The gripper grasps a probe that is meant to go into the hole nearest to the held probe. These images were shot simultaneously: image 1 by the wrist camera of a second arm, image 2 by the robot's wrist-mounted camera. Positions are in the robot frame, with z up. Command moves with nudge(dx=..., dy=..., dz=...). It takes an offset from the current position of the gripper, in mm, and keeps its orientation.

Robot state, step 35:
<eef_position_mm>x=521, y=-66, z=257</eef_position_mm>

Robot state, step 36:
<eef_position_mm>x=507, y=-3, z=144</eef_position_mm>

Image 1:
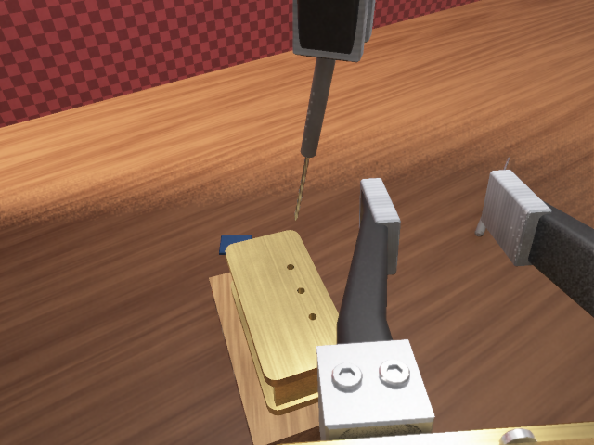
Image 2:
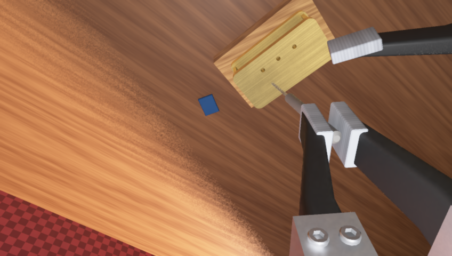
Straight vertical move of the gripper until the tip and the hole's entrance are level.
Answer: nudge(dx=0, dy=0, dz=-34)
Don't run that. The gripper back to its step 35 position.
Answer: nudge(dx=14, dy=-63, dz=113)
